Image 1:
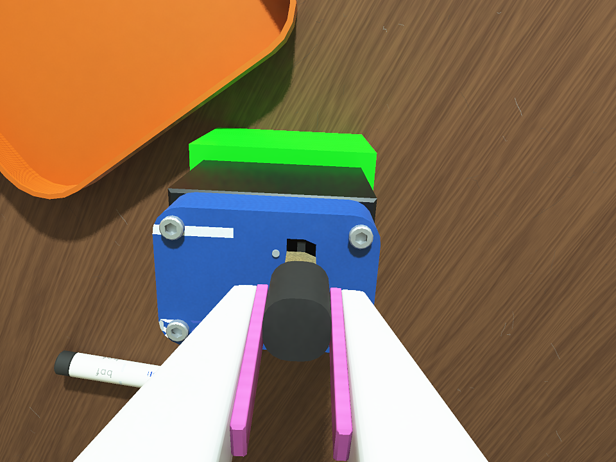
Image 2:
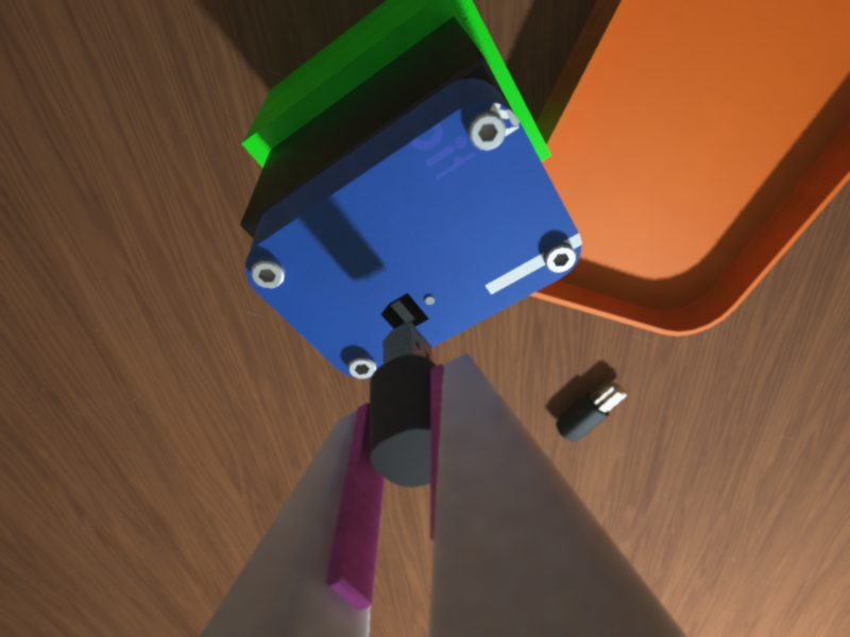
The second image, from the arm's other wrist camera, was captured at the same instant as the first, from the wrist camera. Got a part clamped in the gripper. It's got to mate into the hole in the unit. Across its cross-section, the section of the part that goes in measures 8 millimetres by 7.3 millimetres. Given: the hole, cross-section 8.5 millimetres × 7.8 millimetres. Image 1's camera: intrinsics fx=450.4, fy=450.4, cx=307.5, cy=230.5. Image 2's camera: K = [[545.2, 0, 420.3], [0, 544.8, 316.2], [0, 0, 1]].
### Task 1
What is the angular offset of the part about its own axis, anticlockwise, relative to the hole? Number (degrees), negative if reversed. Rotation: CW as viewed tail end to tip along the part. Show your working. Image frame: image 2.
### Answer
Across its tip, its midline runs from (390, 349) to (420, 332)
Matched to the hole, that would run from (390, 349) to (420, 332)
So it's rolled about 0°
So: 0
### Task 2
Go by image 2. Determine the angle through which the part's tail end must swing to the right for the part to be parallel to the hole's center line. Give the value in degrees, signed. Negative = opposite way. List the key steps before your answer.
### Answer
Tip at (405, 340)
20 mm back along its center line: (411, 414)
If it were straight, that would be at (411, 414)
The difference has a component of 0.2 px to the right
At about 5.79 px/mm, that's 0.2 / 5.79 = 0.0 mm
Its tail end leans asin(0.0 / 20) = 0° that way
So: 0
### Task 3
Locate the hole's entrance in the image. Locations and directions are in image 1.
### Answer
(301, 254)
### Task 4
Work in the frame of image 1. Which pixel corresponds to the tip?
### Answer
(300, 266)
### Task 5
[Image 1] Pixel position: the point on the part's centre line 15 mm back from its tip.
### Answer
(299, 294)
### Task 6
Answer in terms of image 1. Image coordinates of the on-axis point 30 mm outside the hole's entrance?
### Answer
(297, 310)
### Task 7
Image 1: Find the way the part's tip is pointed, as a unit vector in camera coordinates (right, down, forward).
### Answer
[0.01, -0.33, 0.94]
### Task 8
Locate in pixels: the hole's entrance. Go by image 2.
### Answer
(403, 314)
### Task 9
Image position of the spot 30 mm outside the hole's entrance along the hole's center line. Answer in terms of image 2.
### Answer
(412, 420)
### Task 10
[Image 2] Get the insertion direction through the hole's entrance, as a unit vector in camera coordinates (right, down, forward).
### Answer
[-0.07, -0.60, 0.80]
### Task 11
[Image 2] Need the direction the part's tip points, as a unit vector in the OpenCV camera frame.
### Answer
[-0.08, -0.60, 0.80]
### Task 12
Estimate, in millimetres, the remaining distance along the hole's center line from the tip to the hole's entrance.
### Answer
8.4 mm
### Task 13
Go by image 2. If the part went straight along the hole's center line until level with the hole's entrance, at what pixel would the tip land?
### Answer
(403, 315)
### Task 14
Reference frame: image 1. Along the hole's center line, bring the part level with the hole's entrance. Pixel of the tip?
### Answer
(301, 253)
